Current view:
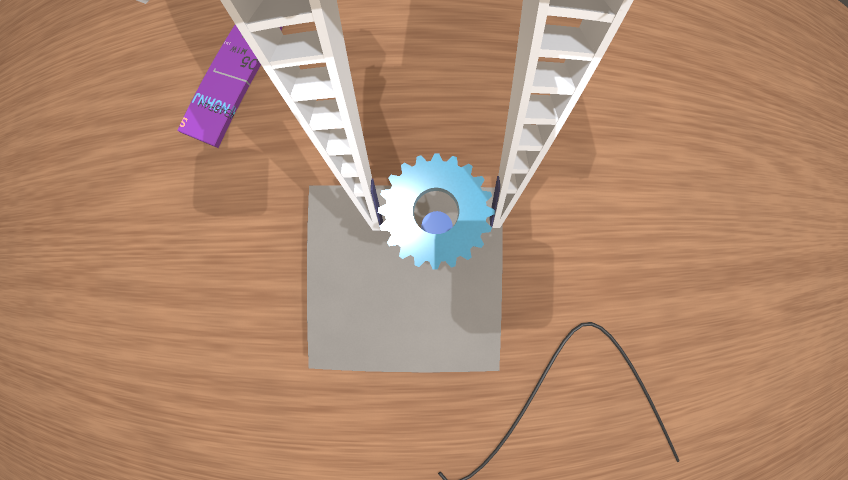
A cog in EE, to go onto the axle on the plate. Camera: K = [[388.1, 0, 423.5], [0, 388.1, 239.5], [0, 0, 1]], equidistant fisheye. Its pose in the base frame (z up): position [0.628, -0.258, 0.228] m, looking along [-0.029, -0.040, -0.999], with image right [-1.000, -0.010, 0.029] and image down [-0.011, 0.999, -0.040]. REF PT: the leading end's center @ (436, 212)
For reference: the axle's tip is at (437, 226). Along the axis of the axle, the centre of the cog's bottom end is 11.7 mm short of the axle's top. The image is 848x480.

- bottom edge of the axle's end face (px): (437, 242)
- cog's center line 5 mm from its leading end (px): (436, 211)
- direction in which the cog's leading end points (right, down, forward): [0.03, 0.00, 1.00]
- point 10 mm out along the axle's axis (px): (438, 224)
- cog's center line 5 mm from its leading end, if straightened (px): (436, 211)

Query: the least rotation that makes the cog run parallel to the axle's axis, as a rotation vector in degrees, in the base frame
[2, -3, 0]

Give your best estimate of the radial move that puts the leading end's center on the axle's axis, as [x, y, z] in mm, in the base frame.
[-1.2, 4.4, 0.0]

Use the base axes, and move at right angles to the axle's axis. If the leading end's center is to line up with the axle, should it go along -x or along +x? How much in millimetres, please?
1.2 mm -x

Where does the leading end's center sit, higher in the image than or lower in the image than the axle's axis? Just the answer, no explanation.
higher

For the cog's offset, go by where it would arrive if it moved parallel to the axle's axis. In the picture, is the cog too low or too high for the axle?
It's too high in the picture.

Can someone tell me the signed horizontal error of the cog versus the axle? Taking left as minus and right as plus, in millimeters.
-1.1 mm
